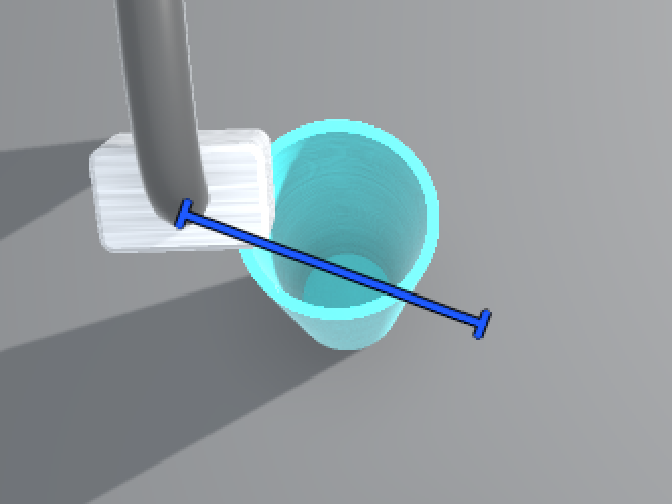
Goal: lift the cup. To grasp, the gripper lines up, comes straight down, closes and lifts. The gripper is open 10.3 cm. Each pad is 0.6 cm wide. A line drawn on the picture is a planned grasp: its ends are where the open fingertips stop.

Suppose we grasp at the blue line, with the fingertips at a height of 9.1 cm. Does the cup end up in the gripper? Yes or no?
Yes
